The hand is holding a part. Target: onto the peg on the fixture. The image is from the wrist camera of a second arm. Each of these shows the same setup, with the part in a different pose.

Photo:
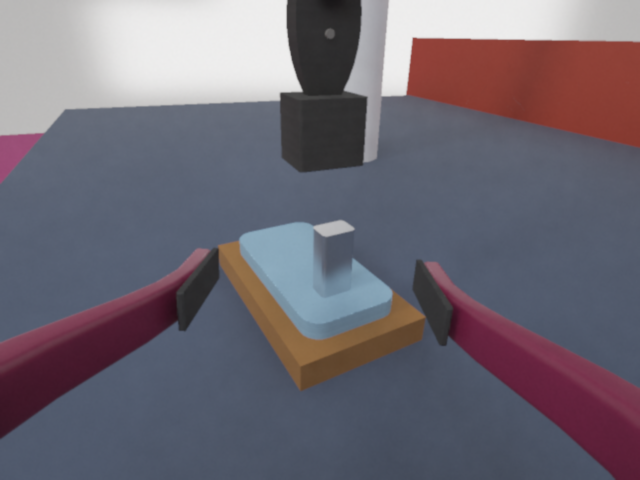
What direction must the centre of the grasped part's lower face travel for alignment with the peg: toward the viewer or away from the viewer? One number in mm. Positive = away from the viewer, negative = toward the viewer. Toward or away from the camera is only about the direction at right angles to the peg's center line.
-6

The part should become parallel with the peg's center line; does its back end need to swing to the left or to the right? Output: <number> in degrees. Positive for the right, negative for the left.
0

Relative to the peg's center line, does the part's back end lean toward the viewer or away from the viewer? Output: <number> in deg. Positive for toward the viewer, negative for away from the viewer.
0

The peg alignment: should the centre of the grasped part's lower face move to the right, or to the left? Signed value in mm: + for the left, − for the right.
-6

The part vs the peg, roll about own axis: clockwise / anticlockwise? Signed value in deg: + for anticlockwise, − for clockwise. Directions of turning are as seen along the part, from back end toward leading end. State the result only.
-6

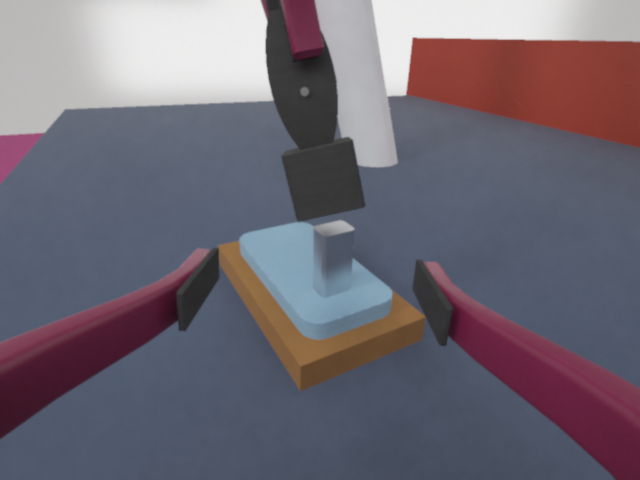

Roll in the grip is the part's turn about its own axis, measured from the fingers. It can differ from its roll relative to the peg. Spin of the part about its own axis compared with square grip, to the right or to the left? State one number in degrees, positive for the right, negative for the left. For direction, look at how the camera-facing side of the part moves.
-20

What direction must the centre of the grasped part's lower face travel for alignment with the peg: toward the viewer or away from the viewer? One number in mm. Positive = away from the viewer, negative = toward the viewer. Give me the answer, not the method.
-1

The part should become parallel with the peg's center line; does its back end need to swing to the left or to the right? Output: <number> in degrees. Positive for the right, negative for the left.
+14

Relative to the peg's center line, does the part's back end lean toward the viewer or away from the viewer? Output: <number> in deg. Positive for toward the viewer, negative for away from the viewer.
-9

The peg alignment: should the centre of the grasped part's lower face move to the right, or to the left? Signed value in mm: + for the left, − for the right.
-2

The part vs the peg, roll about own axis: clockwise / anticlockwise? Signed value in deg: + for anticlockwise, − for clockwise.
-28

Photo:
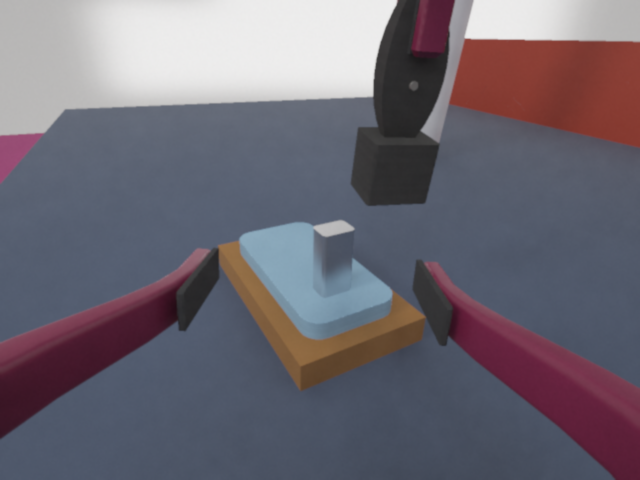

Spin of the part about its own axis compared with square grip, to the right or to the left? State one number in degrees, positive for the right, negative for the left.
0

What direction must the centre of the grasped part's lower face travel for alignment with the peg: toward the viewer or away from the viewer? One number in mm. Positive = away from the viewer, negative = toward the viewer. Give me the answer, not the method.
-15

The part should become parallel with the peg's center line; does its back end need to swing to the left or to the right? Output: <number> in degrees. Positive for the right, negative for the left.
-4

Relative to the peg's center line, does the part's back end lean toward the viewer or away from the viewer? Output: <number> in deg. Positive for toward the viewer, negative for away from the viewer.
+4

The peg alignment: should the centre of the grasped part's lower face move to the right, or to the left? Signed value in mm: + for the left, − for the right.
+21

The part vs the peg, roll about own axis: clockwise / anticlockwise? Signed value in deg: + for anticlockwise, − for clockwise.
-15
